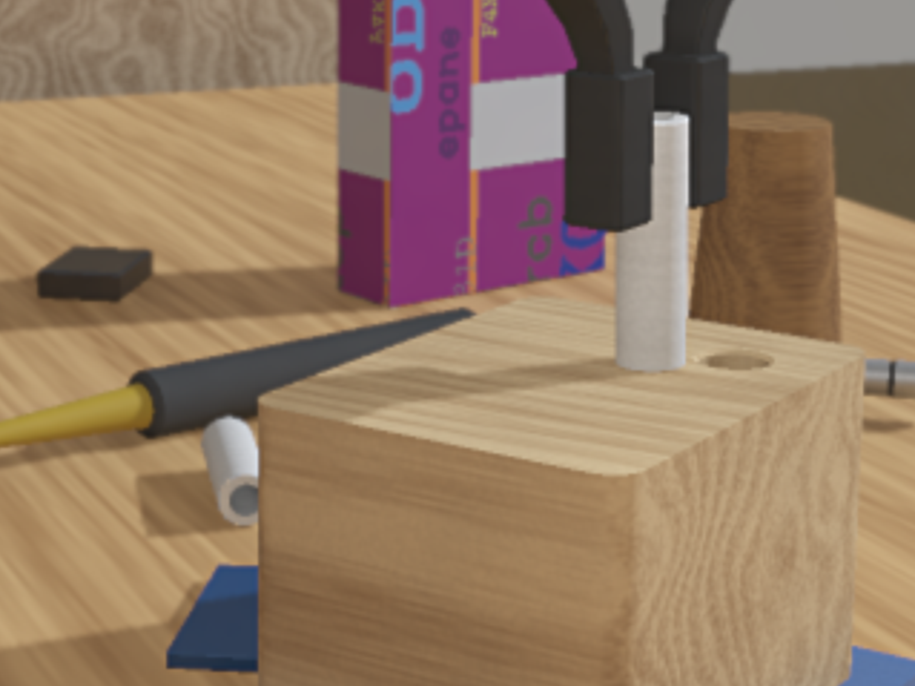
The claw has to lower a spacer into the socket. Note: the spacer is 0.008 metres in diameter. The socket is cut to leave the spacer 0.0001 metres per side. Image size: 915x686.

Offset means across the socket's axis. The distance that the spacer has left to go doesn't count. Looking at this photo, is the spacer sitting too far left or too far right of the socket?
It's sitting too far left.
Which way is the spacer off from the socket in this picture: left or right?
left
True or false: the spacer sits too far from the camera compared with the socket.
False
